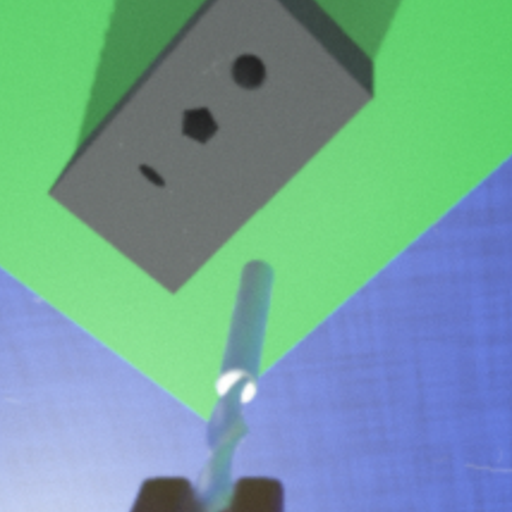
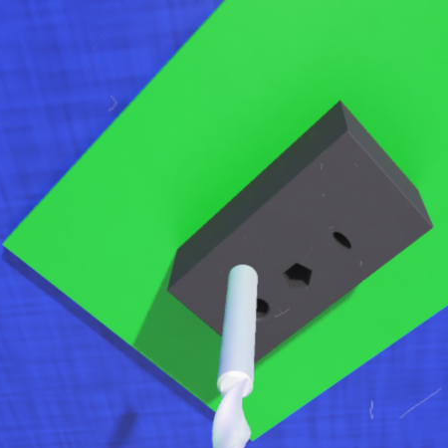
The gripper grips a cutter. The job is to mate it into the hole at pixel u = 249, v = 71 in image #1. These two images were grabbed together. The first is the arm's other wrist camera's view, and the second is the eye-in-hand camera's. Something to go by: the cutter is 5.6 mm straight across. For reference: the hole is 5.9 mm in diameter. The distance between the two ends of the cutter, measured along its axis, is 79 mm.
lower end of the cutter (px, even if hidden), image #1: (258, 272)
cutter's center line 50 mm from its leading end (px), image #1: (224, 451)
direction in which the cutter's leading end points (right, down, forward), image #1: [0.00, -0.60, 0.80]
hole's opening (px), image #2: (256, 309)
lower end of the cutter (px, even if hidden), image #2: (243, 276)
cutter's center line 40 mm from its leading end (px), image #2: (233, 406)
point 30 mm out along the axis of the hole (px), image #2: (253, 383)
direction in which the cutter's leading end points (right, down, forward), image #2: [0.03, -0.59, 0.81]
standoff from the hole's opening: 28.2 mm
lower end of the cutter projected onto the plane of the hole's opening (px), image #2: (247, 215)
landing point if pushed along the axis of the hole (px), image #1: (271, 205)
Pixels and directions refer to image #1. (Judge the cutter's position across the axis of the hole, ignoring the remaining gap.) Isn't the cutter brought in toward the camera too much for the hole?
No
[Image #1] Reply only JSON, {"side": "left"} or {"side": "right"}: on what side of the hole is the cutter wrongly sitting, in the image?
{"side": "right"}
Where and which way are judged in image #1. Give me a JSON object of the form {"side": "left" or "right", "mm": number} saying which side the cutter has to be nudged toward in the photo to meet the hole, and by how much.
{"side": "left", "mm": 9.6}
